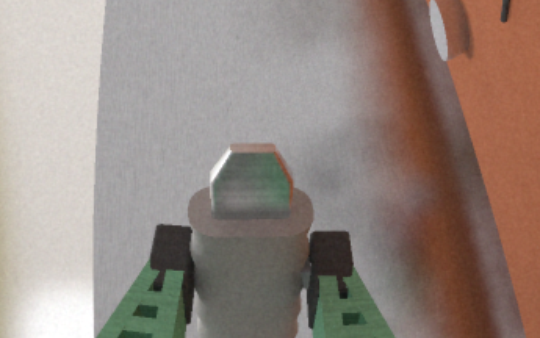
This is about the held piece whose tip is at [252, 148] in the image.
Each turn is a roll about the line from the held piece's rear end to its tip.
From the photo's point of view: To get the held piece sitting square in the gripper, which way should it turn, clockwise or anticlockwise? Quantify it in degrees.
clockwise, 4°

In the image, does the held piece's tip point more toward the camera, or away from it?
toward
